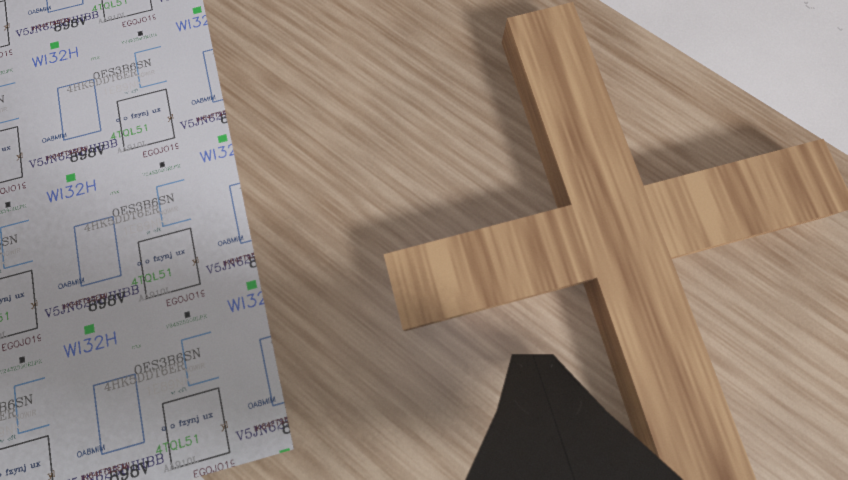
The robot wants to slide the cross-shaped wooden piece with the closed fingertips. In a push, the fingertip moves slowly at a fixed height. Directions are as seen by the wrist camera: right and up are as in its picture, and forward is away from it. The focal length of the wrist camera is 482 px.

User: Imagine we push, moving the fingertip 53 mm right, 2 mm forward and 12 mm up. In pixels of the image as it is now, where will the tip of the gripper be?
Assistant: (698, 320)

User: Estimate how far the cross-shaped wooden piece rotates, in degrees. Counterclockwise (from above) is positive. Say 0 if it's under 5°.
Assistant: 24
